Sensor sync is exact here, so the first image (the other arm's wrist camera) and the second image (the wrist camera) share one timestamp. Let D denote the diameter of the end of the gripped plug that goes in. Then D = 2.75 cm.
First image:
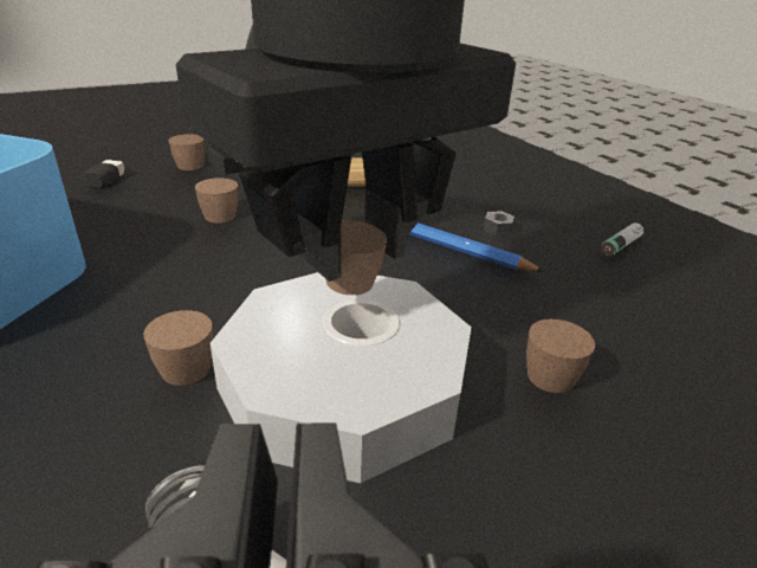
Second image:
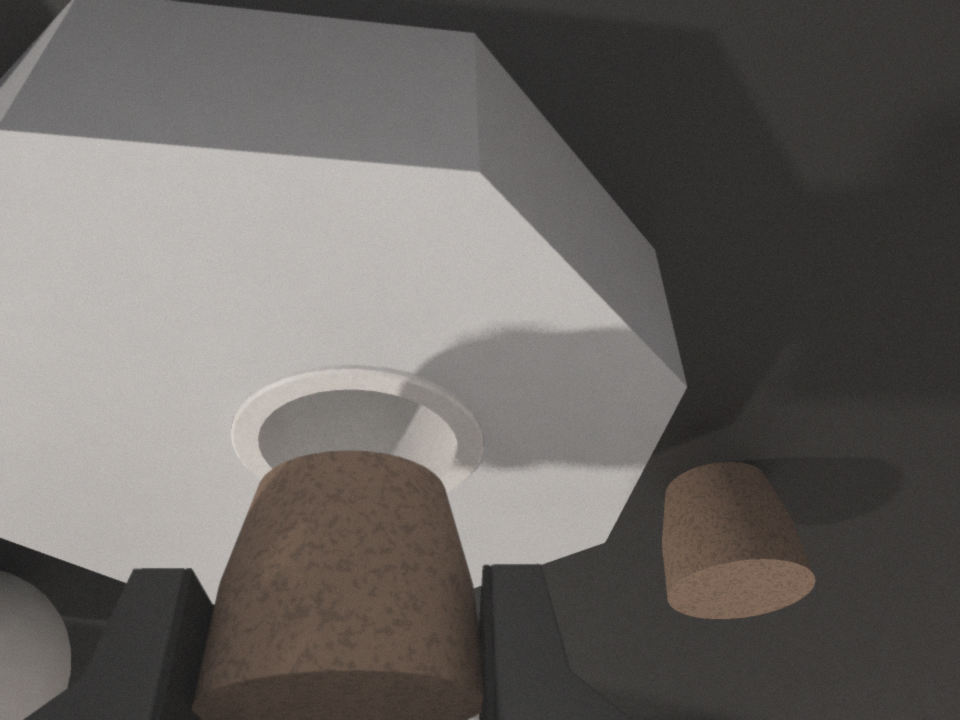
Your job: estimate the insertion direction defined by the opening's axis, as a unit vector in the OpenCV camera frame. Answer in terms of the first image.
[-0.04, 0.84, 0.53]
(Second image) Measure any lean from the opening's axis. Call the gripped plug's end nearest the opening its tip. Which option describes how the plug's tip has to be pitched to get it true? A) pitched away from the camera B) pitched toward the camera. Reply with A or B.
A
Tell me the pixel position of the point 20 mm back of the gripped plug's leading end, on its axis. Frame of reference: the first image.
(352, 243)
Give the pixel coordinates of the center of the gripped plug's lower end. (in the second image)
(353, 496)
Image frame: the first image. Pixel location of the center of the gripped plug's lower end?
(349, 281)
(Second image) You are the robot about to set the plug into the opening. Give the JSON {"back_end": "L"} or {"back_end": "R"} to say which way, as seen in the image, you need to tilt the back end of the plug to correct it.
{"back_end": "L"}
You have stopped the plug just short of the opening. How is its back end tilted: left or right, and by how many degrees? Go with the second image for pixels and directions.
Right, 2°
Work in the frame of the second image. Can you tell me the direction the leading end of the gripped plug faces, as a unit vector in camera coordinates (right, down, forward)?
[-0.05, -0.81, 0.58]
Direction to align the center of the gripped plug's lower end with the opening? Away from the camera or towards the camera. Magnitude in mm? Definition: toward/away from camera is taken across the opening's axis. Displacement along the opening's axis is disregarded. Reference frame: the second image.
away, 11.9 mm
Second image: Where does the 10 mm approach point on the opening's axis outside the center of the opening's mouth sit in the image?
(353, 512)
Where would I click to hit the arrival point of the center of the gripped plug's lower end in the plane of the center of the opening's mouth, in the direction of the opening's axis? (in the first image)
(349, 307)
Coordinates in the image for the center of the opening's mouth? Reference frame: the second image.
(359, 449)
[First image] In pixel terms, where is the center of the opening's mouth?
(361, 320)
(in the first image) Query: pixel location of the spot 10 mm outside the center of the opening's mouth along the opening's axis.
(361, 302)
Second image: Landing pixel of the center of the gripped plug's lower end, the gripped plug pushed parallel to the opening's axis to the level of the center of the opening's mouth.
(361, 399)
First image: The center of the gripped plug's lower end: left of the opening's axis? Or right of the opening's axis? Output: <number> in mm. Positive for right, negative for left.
-5.8
